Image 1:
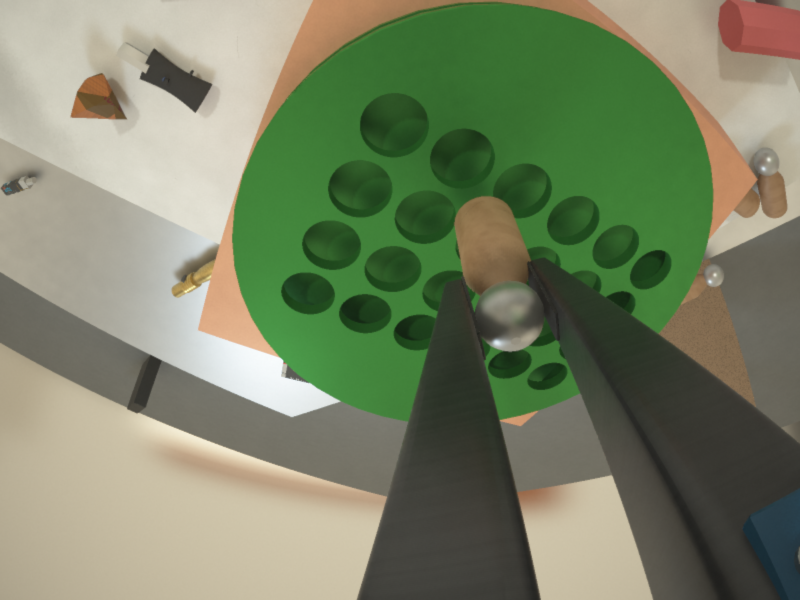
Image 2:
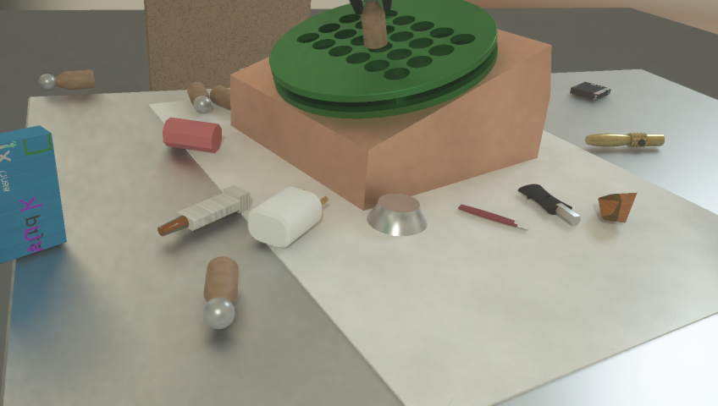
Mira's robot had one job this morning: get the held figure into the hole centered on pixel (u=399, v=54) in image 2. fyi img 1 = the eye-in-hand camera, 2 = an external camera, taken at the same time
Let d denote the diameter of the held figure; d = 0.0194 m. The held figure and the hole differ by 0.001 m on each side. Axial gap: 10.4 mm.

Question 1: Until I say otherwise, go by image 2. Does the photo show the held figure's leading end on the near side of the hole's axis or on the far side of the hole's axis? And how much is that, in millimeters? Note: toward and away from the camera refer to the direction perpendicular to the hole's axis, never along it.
3.6 mm to the far side

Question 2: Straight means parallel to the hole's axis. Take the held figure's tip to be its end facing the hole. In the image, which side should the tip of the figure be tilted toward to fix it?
Right

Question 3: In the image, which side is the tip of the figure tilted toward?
Left
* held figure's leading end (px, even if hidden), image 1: (484, 221)
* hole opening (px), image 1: (425, 218)
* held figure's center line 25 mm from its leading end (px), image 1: (497, 268)
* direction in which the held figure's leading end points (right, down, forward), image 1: [0.01, -0.66, 0.75]
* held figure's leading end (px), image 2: (375, 44)
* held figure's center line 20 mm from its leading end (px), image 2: (373, 21)
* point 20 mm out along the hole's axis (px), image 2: (396, 31)
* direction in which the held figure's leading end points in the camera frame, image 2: [0.11, 0.79, 0.61]
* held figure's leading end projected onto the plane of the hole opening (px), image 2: (377, 55)
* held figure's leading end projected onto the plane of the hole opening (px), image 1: (478, 206)
